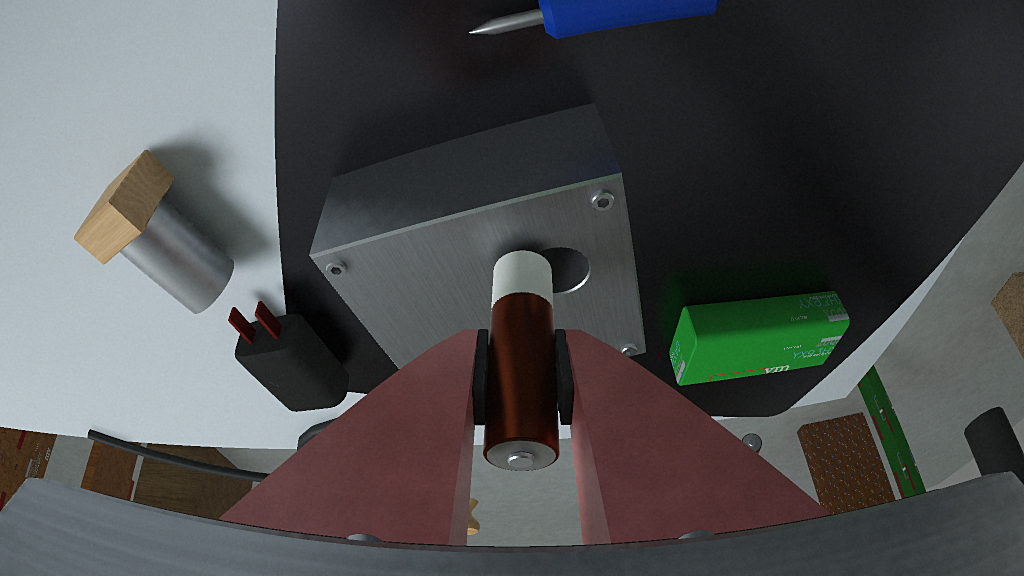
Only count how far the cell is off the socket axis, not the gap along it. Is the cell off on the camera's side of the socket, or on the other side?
the camera's side

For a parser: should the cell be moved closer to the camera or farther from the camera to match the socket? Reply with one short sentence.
It should be moved farther from the camera.

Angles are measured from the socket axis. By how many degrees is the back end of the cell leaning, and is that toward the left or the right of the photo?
4°, toward the left.

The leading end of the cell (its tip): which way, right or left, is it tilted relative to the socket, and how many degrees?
Right, 4°

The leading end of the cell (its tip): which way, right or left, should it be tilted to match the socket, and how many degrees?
Left, 4°

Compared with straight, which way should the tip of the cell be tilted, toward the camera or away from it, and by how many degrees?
Toward the camera, 4°

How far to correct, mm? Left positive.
-8.4 mm
